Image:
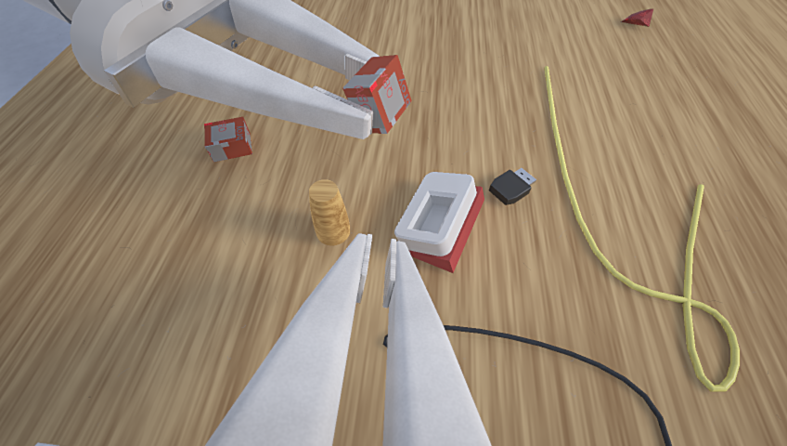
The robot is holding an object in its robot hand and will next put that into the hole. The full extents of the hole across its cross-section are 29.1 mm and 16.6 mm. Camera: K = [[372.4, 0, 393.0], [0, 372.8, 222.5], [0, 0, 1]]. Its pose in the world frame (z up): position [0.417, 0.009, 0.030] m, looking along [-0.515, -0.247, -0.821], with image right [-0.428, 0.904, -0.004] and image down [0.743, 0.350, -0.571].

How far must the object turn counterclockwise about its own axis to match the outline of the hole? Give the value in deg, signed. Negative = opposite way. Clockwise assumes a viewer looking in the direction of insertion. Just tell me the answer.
1
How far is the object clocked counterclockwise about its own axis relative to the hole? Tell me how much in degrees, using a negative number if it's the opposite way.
-1
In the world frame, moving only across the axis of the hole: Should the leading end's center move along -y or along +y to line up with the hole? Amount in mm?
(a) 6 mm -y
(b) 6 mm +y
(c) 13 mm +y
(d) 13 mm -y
c
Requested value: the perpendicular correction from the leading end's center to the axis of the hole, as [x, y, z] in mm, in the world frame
[7.9, 13.2, 4.6]
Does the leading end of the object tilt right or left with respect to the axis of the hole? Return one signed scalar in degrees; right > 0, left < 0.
0
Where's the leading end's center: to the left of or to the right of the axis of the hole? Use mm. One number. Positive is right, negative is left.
-6
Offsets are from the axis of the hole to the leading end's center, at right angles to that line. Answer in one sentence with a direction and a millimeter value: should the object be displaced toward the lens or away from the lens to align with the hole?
It should be displaced 15 mm toward the lens.
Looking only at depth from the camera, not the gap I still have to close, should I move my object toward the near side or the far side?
Toward the near side.
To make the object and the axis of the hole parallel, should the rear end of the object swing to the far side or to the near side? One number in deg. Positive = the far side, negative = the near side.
0
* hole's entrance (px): [432, 211]
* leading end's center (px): [387, 117]
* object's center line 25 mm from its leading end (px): [371, 72]
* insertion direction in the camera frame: [0.30, 0.65, 0.69]
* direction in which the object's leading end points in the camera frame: [0.30, 0.65, 0.69]
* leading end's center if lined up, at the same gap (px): [404, 126]
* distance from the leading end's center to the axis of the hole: 16 mm
